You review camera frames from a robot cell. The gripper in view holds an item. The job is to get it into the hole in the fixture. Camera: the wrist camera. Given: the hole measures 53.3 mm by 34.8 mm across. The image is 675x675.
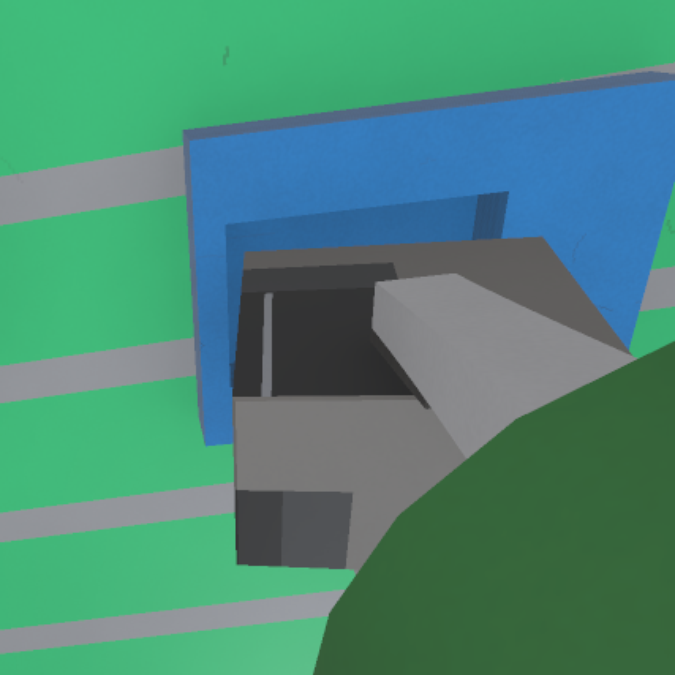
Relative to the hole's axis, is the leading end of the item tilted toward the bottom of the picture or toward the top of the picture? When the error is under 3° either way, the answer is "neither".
up
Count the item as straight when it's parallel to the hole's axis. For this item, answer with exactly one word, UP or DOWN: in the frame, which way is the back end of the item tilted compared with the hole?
DOWN
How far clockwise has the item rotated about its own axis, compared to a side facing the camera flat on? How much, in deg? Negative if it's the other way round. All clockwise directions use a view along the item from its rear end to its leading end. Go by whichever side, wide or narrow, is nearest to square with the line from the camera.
16
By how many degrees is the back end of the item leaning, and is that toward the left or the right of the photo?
10°, toward the left.
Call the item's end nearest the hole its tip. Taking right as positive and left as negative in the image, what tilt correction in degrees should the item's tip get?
-10°
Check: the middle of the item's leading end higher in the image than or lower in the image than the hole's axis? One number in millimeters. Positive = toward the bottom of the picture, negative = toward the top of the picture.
1.2
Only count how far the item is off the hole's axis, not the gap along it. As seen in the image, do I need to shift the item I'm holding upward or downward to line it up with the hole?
upward
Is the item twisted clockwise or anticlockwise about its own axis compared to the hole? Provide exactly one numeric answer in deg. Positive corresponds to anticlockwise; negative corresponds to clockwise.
0
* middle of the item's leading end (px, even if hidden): x=378, y=323
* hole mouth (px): x=359, y=296
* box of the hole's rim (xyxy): [225, 191, 509, 387]
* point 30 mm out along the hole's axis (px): x=412, y=354
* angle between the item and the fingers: 12°
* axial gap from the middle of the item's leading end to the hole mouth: 12.4 mm
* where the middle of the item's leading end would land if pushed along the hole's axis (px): x=359, y=301
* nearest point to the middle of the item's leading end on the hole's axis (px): x=378, y=317
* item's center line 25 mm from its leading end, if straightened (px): x=427, y=379
